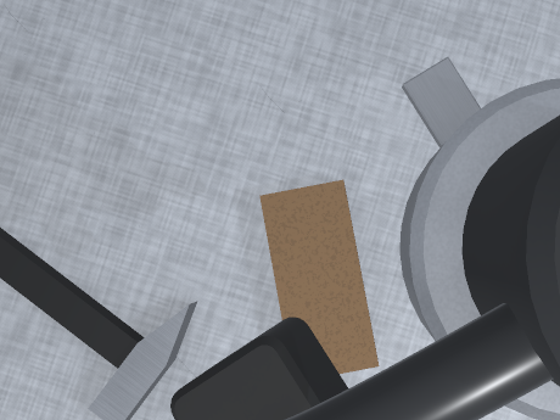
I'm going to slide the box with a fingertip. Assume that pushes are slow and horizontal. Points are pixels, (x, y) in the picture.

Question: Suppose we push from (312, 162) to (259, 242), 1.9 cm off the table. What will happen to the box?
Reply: It slides, and turns counterclockwise by about 30° (seen from above).
